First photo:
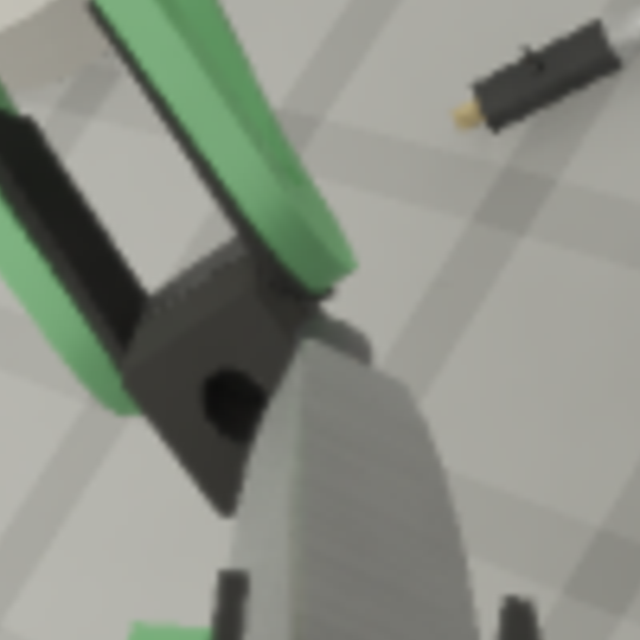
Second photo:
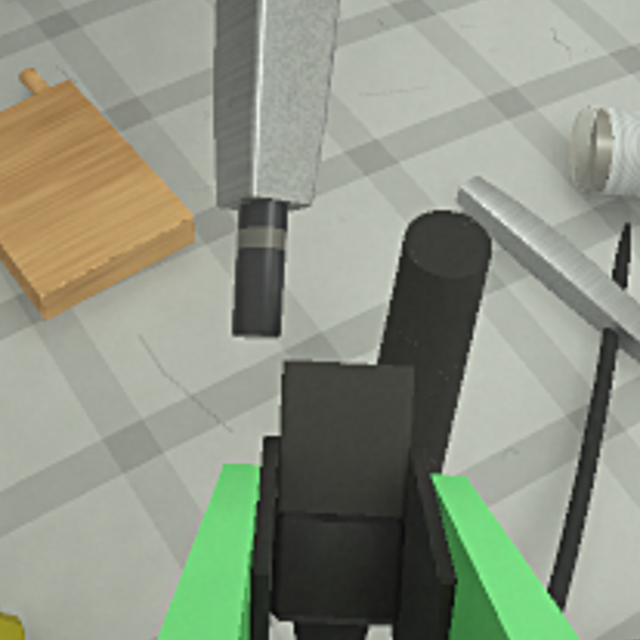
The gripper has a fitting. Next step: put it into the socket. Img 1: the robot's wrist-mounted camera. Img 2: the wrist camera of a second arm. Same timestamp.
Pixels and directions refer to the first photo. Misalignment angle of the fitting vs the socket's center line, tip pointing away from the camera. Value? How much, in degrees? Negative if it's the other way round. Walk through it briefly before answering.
If it were straight, the fitting would be seen about 15° from end-on
It's seen about 17° from end-on
Its back end leans 17 - 15 = 2° away from the camera, so its tip points towards the camera
Answer: -2
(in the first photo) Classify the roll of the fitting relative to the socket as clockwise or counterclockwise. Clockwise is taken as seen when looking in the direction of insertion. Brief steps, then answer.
Across its tip, its midline runs from x=296, y=330 to x=370, y=365
Matched to the socket, that would run from x=310, y=315 to x=357, y=379
So it's rolled about 29° counterclockwise
Answer: counterclockwise
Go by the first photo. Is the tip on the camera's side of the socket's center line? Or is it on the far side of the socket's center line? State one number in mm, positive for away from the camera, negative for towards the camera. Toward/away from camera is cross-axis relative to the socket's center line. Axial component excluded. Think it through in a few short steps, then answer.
The first photo: tip at x=334, y=347, socket at x=237, y=407
The second photo: tip at x=255, y=336, socket at x=345, y=364
Let g be the gap along the axis, d the offset away from the first photo's camera, and s the offset to the right in the first photo
s ≈ 6.7 mm
In the first photo it looks -5.1 mm out along the axis: 0.29 g + 0.96 d - 0.06 s = -5.1
In the second photo it looks 2.2 mm out along the axis: 1.0 g - 0.01 d - 0.01 s = 2.2
Solving: g = 2.2 mm, d = -5.6 mm
Answer: -5.6
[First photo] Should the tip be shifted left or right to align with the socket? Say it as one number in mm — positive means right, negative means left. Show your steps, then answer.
Tip at x=334, y=347, socket at x=237, y=407
Gap along the axis ≈ 2.2 mm
Pushed straight in, it lands at x=334, y=339
Its miss has a component of 92.1 px right
Scale that way ≈ 13.85 px/mm
Offset = 92.1 / 13.85 = 6.6 mm
Answer: -6.6
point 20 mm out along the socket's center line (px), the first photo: x=225, y=495
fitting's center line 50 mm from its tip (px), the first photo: x=346, y=634
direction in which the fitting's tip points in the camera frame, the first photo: [0.04, -0.48, 0.88]
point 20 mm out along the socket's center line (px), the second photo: x=356, y=158
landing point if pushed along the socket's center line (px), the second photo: x=254, y=359
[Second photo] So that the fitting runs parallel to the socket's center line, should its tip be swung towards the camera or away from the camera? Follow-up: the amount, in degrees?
away, 2°
